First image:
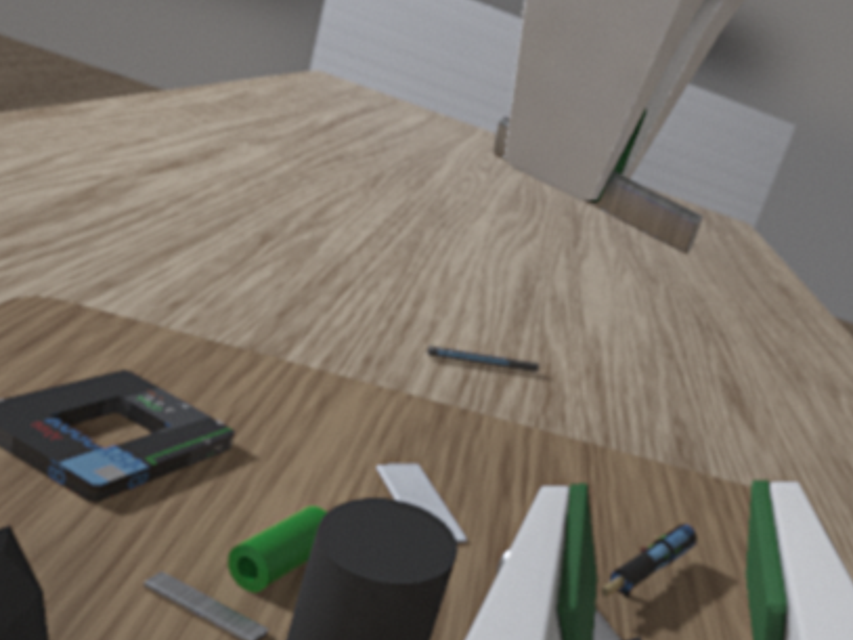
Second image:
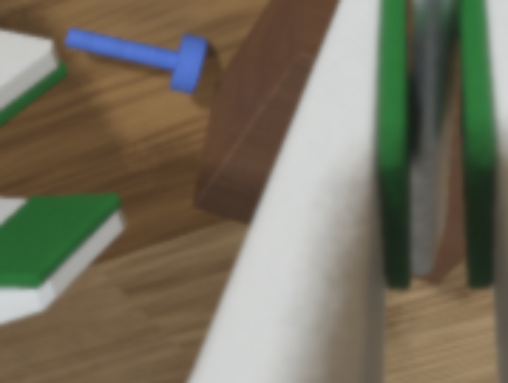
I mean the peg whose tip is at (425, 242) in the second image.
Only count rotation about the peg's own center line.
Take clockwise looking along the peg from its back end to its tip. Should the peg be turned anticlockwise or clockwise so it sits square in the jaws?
Anticlockwise
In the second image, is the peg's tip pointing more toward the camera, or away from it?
Away
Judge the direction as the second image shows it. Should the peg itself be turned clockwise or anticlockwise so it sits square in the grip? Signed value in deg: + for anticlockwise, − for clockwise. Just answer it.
+15.5
